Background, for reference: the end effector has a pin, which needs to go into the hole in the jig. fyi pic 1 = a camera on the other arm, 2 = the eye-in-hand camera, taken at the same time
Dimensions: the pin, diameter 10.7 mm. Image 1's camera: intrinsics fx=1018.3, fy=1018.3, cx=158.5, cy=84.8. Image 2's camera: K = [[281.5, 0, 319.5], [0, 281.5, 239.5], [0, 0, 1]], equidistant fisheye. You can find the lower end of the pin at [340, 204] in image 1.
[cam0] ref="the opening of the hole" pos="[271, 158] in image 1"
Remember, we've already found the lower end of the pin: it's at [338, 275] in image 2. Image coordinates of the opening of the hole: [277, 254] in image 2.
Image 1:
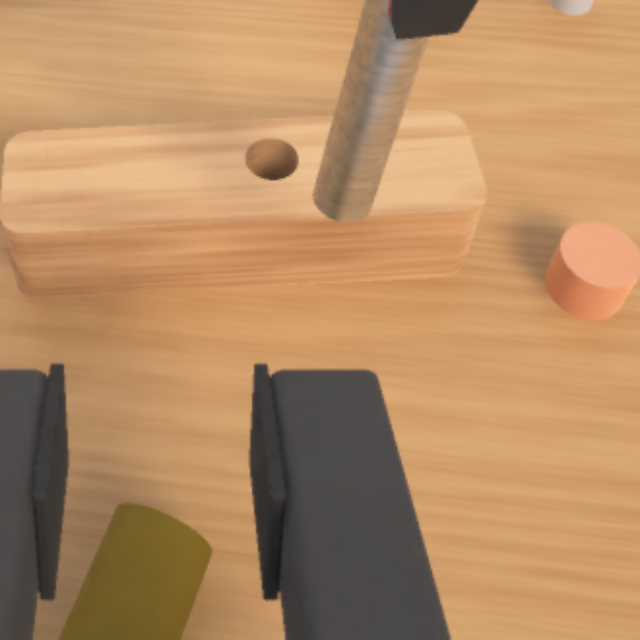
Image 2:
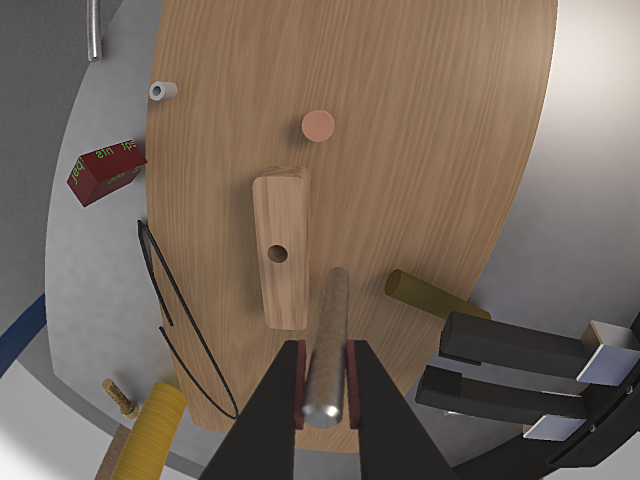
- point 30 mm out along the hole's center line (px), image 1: [279, 65]
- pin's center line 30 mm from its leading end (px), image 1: [377, 82]
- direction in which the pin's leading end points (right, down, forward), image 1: [-0.07, 0.73, 0.68]
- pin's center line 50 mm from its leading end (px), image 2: [329, 349]
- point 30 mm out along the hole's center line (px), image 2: [266, 284]
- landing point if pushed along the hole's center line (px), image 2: [337, 246]
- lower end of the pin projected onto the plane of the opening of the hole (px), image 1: [325, 290]

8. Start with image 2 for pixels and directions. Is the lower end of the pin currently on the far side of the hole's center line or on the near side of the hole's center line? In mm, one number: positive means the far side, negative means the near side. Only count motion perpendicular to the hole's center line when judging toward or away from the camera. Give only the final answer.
-12.0

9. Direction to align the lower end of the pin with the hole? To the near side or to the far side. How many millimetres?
far side, 12.0 mm

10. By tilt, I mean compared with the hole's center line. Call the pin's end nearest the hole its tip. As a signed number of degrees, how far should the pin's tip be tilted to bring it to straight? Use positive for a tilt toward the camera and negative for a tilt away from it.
+5°

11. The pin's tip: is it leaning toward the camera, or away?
away

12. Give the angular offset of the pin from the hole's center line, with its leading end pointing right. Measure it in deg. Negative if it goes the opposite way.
5

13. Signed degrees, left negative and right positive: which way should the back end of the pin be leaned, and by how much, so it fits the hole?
+5°
